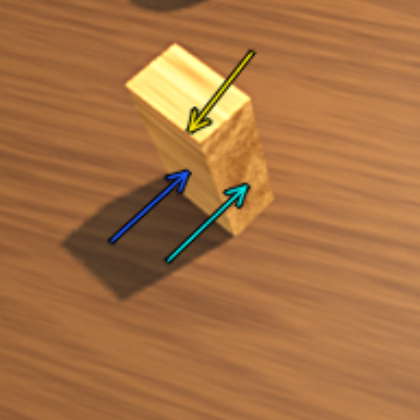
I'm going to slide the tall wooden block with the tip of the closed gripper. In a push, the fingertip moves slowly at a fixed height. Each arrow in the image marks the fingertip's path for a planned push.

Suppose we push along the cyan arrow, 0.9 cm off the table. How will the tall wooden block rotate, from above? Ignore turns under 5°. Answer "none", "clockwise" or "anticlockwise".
anticlockwise
